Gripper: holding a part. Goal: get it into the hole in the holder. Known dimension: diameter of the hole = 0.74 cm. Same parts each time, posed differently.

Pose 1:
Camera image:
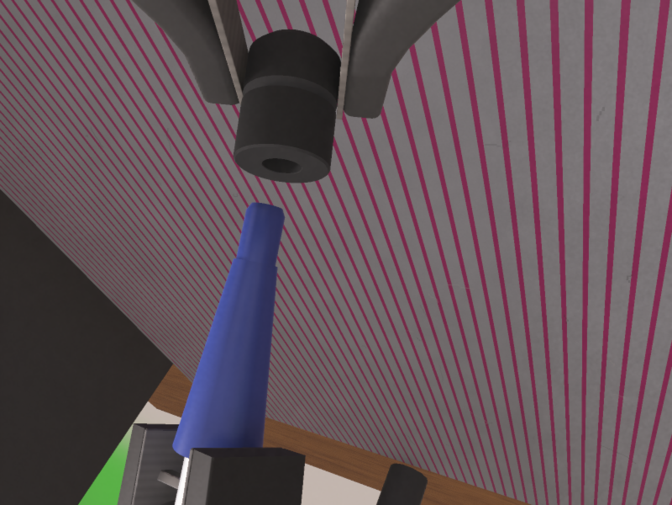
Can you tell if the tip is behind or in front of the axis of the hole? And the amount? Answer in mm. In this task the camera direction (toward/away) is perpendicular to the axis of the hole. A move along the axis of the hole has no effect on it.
in front, 0.9 mm
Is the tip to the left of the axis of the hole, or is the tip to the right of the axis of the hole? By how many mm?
left, 1.7 mm
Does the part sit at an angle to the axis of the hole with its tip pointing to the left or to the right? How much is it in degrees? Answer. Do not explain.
right, 4°
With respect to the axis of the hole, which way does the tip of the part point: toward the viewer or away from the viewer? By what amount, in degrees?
toward, 7°
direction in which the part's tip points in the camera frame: [0.18, -0.98, 0.09]

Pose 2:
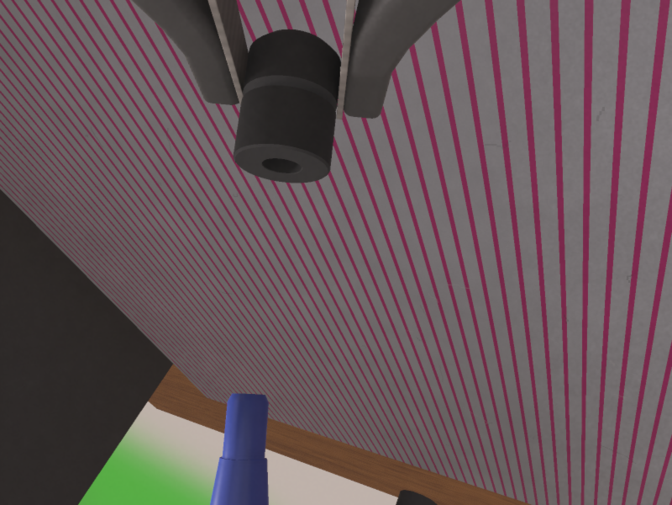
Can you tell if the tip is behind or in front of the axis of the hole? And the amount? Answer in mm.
behind, 2.7 mm
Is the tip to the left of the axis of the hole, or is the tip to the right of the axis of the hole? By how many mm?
left, 0.6 mm
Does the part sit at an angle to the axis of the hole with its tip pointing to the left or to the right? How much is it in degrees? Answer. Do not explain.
left, 3°
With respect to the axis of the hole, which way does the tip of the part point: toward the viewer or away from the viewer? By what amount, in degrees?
away, 5°
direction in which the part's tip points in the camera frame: [0.04, -0.96, 0.29]

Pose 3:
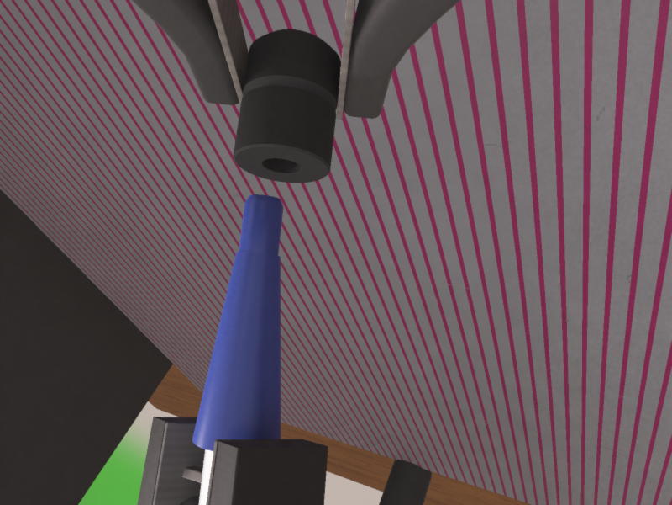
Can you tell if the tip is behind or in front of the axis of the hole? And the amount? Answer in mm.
in front, 0.1 mm
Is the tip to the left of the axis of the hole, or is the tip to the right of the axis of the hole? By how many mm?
left, 2.3 mm
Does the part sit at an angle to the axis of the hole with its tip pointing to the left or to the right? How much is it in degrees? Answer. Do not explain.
left, 1°
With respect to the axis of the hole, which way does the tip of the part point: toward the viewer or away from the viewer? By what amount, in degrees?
toward, 7°
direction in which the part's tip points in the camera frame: [0.10, -0.99, 0.09]

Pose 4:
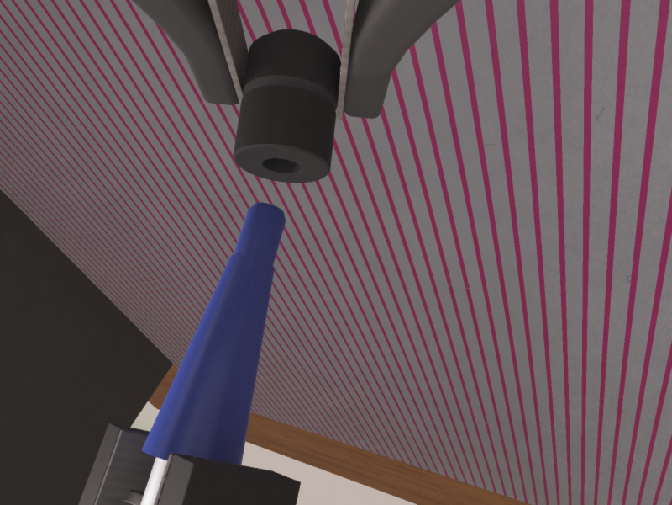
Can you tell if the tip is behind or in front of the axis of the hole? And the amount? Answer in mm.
in front, 0.8 mm
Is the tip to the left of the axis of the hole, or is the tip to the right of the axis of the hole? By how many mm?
left, 1.3 mm
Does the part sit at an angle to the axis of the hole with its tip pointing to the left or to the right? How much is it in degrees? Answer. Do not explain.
right, 9°
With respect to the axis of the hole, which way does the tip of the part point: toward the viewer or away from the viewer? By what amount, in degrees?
away, 5°
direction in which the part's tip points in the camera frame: [0.23, -0.92, 0.32]

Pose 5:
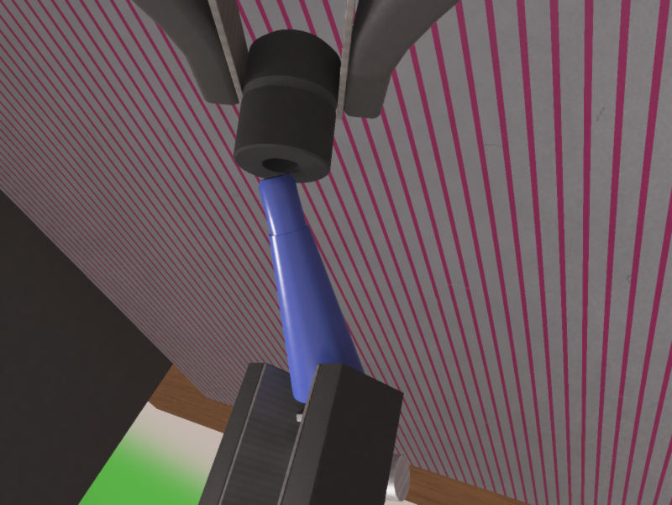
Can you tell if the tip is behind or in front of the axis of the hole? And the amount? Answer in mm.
behind, 1.7 mm
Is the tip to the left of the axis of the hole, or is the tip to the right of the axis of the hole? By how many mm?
left, 1.0 mm
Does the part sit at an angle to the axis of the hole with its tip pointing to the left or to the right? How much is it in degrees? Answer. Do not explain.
left, 22°
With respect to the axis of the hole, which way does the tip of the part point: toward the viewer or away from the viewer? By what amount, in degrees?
toward, 22°
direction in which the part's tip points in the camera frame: [-0.23, -0.95, -0.21]

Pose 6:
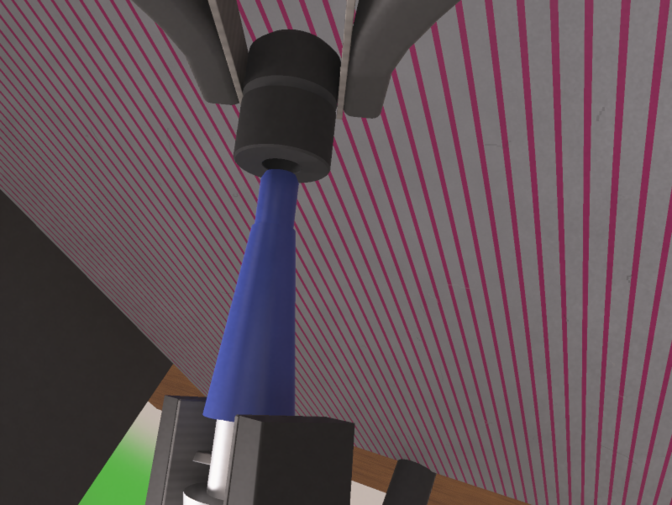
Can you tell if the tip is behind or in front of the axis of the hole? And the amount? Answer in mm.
0.0 mm
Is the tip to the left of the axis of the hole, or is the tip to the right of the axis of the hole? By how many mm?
0.0 mm
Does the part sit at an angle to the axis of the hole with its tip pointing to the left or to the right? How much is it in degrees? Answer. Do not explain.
0°
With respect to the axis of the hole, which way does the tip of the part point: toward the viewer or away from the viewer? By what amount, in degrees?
0°
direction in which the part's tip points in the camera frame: [0.10, -0.97, 0.21]

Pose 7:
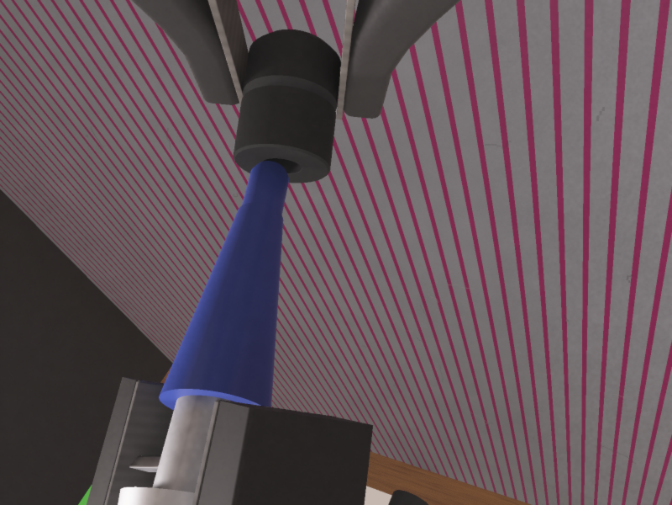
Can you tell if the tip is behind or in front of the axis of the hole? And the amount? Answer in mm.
in front, 1.3 mm
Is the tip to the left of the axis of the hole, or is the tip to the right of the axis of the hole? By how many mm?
left, 1.8 mm
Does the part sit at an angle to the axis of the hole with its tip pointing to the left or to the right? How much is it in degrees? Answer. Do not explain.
right, 4°
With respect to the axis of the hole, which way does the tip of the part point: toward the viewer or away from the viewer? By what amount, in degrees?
away, 20°
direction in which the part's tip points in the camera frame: [0.11, -0.83, 0.54]

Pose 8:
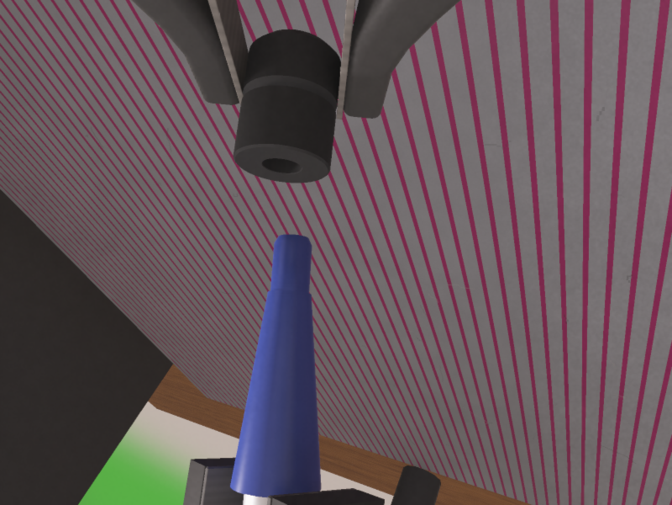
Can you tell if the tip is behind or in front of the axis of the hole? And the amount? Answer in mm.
behind, 2.7 mm
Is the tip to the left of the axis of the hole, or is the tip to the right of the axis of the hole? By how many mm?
right, 3.8 mm
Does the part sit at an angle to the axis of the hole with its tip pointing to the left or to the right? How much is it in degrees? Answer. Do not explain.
left, 3°
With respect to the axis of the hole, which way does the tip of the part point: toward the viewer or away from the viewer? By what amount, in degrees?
0°
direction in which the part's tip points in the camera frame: [0.05, -0.98, 0.21]
